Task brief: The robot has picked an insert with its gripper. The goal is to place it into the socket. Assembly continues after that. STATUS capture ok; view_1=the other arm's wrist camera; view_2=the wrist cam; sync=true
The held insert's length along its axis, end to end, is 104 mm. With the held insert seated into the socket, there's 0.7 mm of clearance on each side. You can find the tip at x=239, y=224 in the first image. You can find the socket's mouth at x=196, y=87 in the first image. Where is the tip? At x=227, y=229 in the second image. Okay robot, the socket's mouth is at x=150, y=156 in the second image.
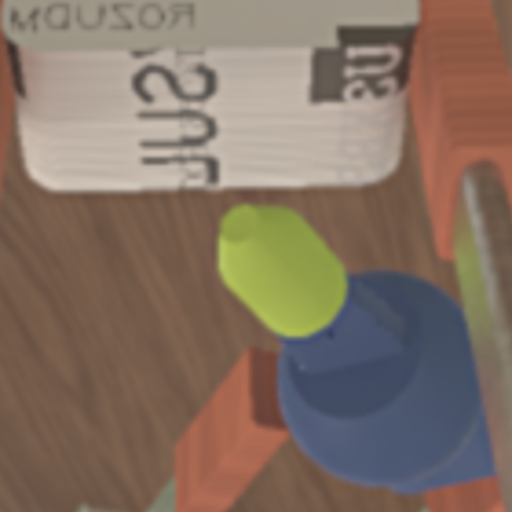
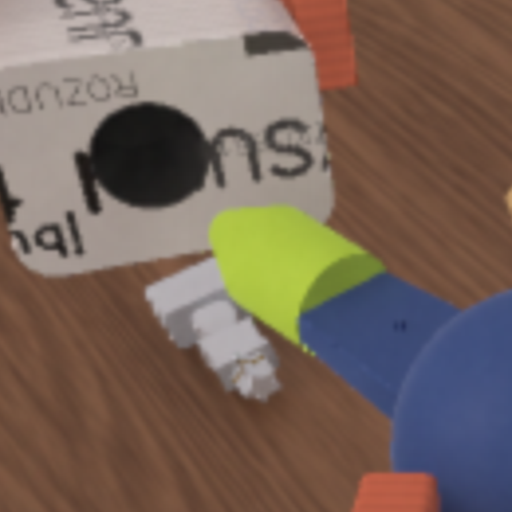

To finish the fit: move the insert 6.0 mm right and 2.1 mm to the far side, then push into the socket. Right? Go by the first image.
Not yet. That move goes the wrong way. Swing the insert's rear end 25° left and 5° to the near side, pivoting on its tip. Move the insert 6.0 mm left and 2.1 mm to the far side. Then guide it straight in.

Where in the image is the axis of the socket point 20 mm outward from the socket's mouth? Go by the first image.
x=199, y=175

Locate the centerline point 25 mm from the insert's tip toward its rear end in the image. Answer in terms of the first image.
x=302, y=292

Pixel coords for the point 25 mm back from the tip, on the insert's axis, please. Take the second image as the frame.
x=345, y=307

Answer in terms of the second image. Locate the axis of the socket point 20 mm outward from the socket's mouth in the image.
x=174, y=218

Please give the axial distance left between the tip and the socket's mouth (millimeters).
29.6

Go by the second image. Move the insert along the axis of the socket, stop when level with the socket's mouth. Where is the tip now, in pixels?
x=187, y=138

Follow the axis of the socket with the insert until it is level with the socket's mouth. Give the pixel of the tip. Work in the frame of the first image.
x=240, y=99

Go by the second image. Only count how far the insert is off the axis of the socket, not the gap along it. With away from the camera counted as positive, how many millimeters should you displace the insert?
1.2 mm

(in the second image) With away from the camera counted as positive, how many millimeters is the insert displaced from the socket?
-1.2 mm
